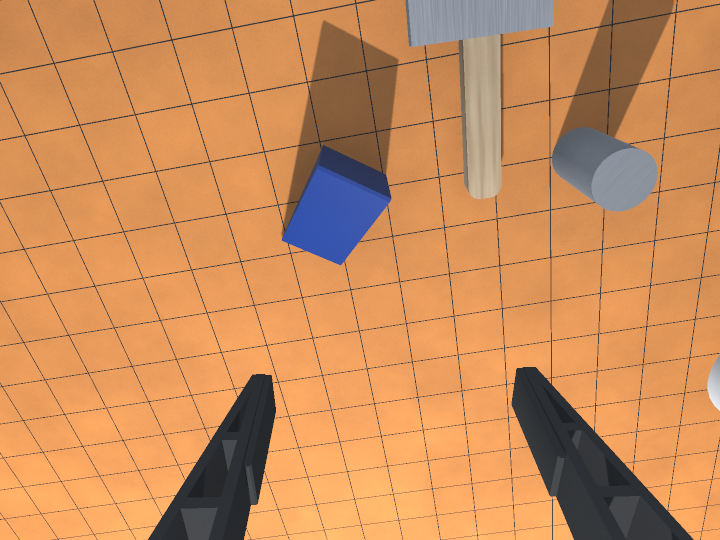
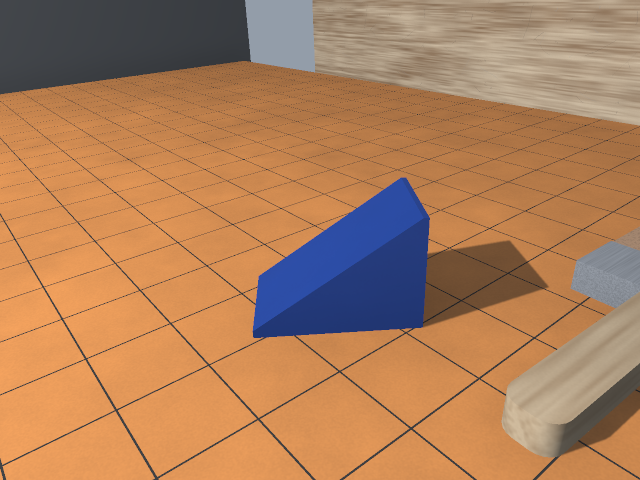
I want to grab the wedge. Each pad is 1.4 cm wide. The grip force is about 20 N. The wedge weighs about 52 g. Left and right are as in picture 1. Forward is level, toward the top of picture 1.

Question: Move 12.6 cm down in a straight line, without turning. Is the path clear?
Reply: Yes
